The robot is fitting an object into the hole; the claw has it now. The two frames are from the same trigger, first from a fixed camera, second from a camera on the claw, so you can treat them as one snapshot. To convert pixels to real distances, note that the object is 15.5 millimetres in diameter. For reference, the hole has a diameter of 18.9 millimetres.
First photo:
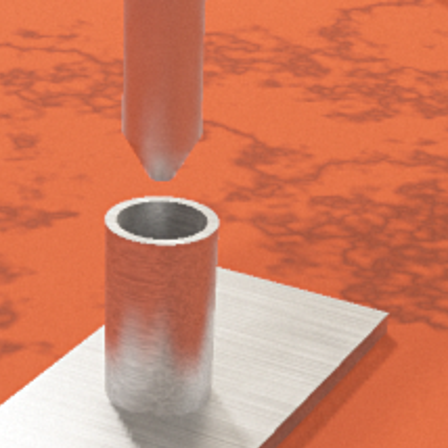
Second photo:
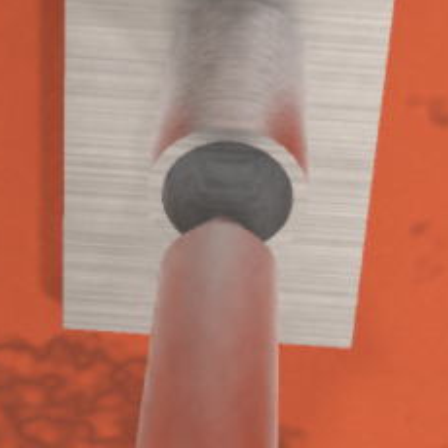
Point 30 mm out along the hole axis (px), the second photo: x=217, y=338
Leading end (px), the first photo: x=161, y=176
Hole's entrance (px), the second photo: x=227, y=197
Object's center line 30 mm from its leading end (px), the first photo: x=164, y=30
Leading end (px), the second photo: x=222, y=231
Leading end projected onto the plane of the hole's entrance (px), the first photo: x=160, y=222
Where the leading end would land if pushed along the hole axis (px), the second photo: x=225, y=189

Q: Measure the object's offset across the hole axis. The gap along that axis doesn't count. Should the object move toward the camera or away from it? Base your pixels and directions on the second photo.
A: away
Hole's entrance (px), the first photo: x=162, y=220
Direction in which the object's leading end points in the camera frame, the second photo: [0.02, -0.43, 0.90]
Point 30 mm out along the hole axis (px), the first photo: x=165, y=78
